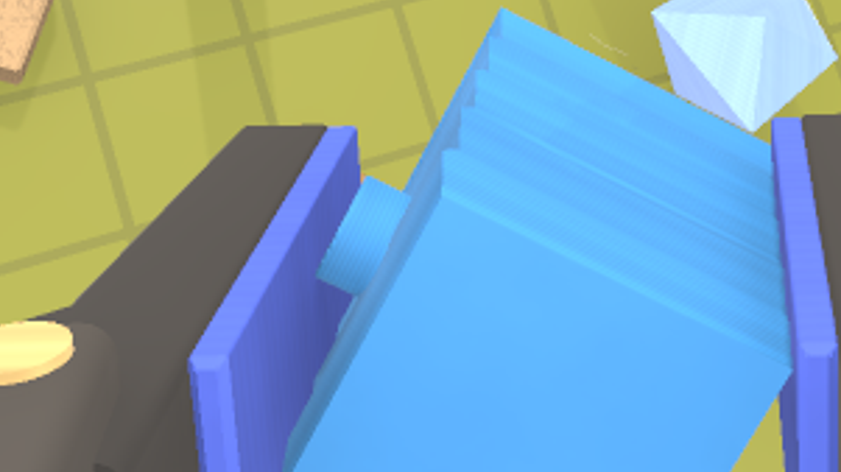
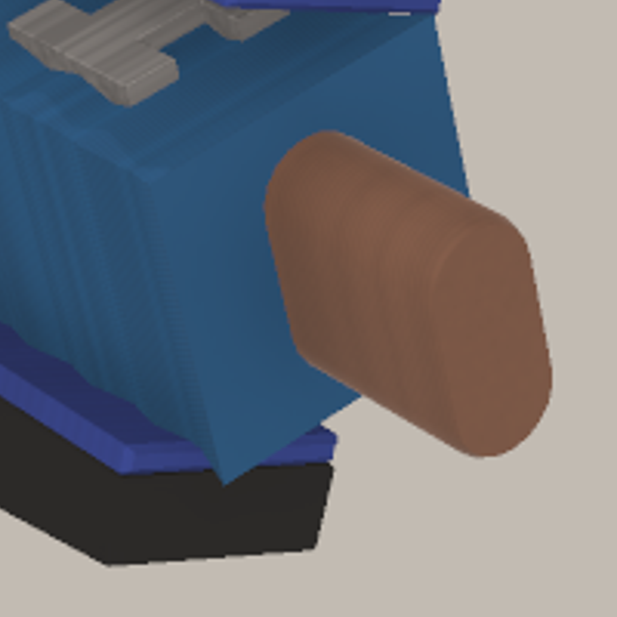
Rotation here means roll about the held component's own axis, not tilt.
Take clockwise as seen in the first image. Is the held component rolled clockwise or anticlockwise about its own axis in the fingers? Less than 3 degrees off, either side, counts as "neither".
Clockwise
